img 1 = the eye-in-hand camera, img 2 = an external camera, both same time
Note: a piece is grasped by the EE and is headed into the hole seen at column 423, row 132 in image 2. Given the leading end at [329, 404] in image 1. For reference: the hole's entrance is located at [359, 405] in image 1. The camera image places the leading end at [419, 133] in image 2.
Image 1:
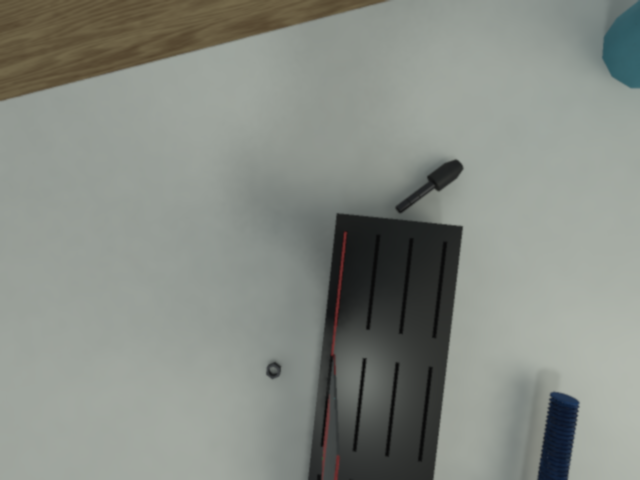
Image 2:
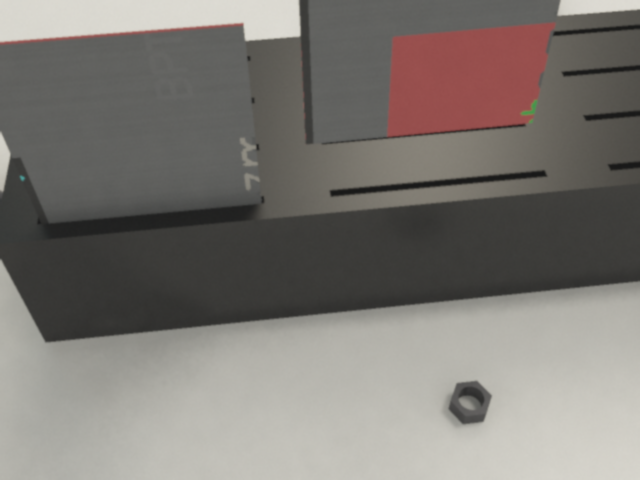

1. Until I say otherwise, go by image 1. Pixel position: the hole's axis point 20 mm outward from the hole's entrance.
[361, 423]
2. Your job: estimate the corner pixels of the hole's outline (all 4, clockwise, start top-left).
[362, 357], [366, 358], [356, 452], [352, 451]
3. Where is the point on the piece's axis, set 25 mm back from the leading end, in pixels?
[328, 430]
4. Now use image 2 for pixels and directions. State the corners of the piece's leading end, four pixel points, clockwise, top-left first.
[311, 142], [525, 121], [526, 124], [311, 144]
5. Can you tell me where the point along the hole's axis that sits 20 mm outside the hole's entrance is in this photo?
[431, 72]
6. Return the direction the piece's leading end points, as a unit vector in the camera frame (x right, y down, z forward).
[0.03, 0.66, 0.75]
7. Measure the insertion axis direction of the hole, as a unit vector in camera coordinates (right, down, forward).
[0.01, 0.63, 0.77]
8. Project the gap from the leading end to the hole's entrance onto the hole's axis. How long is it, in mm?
16.9 mm
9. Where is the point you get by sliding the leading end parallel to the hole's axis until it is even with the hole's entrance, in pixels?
[413, 182]
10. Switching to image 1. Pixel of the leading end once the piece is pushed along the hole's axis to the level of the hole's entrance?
[330, 390]
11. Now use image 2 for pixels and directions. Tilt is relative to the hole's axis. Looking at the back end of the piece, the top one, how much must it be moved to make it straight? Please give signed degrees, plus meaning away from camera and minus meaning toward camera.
-2°
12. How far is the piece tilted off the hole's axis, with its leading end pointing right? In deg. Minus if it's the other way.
1
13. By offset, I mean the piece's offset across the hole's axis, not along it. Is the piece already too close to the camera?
Yes
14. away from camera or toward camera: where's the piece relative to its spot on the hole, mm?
toward camera, 18.8 mm
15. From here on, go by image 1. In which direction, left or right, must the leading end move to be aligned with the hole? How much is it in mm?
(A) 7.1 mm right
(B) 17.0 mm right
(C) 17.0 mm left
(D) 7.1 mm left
B
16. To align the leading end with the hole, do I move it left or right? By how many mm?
17.0 mm right
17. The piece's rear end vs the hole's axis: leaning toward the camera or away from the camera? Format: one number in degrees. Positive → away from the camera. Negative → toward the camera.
0
